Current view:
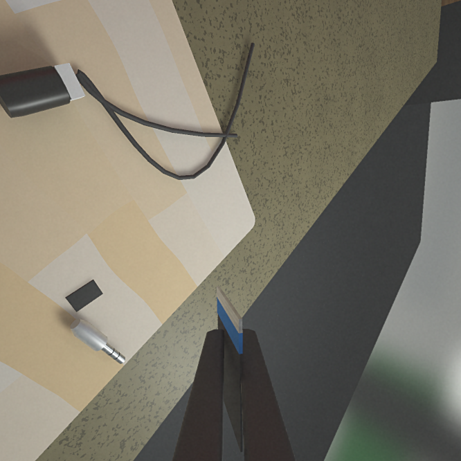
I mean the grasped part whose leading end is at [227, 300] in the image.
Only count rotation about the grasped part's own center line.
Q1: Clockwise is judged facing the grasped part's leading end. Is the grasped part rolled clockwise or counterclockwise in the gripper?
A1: counterclockwise
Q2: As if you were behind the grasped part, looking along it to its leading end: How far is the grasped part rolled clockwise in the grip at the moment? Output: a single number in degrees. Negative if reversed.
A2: 16
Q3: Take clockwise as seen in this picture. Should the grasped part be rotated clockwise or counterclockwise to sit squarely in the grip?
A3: clockwise
